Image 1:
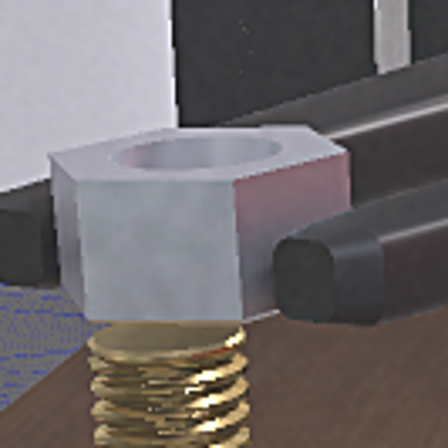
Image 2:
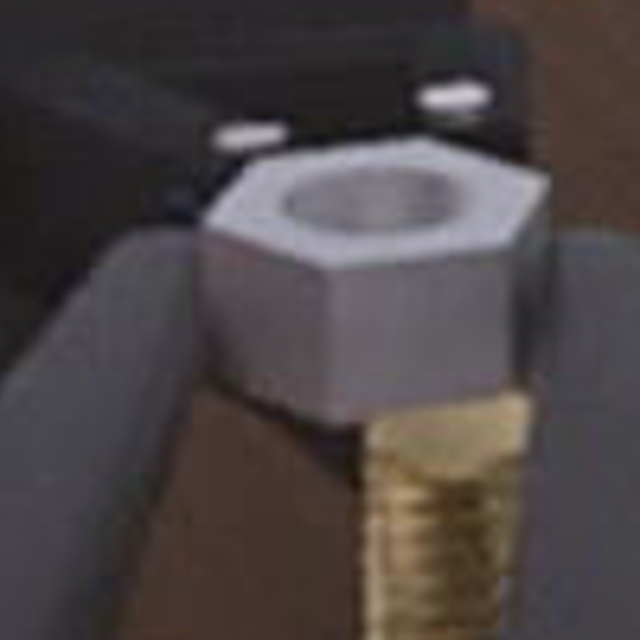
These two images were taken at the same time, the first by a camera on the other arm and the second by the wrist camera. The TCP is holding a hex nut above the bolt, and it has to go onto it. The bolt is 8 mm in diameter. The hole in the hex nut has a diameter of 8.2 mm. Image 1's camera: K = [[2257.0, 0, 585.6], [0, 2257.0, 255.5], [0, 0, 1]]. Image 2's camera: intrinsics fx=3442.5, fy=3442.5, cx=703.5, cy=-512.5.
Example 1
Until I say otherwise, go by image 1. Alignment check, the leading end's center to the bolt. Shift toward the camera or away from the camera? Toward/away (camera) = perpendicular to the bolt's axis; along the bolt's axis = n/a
away
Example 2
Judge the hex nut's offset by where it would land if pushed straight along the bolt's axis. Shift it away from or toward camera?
Away
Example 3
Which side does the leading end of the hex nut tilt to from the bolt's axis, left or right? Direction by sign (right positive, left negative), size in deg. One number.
1
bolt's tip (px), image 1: [166, 333]
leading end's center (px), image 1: [207, 290]
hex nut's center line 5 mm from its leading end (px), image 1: [199, 189]
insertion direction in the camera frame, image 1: [0.02, 0.98, 0.22]
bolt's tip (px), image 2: [458, 424]
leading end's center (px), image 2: [379, 355]
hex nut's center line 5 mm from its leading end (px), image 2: [378, 241]
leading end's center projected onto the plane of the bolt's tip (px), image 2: [381, 415]
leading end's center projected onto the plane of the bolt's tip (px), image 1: [210, 344]
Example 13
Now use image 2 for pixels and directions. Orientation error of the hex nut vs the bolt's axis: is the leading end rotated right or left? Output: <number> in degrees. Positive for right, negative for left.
0
